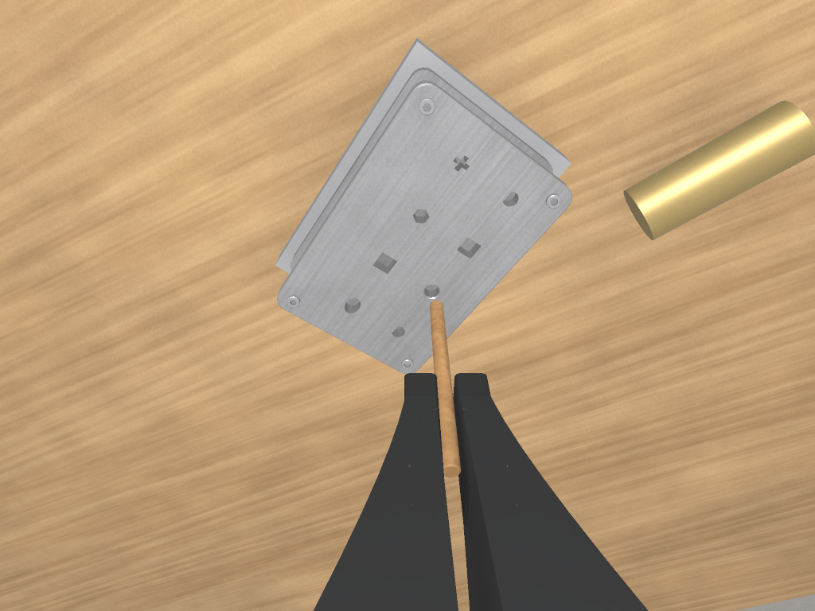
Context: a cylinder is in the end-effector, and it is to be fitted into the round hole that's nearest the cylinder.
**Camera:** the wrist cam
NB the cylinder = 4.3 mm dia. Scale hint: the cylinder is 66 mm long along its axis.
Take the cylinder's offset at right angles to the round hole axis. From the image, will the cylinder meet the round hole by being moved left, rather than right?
Yes
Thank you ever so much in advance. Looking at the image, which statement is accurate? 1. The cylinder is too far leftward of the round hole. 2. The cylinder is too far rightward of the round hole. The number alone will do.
2
